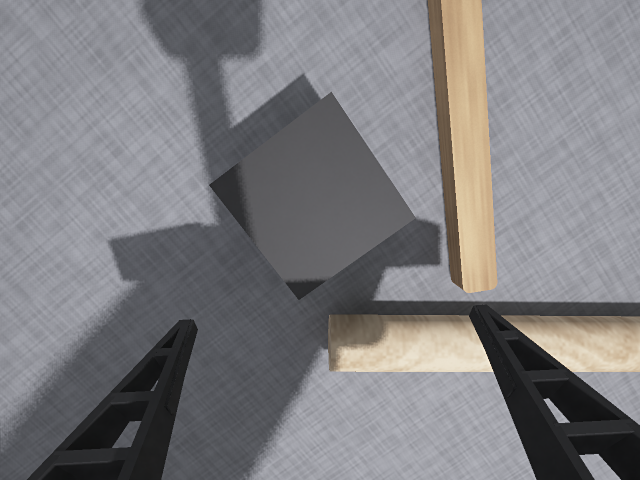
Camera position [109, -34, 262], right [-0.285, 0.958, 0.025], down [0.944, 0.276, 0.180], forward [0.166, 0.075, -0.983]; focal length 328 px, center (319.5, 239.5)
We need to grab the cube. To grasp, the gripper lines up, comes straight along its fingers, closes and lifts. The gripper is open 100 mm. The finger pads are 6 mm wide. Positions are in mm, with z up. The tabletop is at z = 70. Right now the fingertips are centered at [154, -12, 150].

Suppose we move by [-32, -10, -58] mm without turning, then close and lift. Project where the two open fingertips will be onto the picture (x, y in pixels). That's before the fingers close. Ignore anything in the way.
[229, 214] and [422, 205]

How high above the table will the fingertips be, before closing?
22 mm

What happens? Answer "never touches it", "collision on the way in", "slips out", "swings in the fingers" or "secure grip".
secure grip
